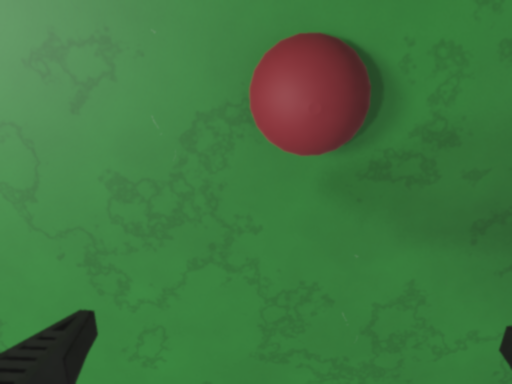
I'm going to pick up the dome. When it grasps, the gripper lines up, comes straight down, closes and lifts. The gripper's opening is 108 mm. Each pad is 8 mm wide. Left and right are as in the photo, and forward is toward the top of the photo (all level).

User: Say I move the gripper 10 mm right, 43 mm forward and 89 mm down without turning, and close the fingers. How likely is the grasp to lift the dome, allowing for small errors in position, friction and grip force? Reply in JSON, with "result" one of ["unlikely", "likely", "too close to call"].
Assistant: {"result": "unlikely"}

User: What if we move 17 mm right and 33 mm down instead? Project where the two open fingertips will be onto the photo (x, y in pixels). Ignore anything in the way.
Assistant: (183, 258) and (504, 269)

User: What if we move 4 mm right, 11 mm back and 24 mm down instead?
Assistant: (141, 300) and (470, 312)

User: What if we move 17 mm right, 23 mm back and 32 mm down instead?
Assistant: (186, 316) and (490, 327)
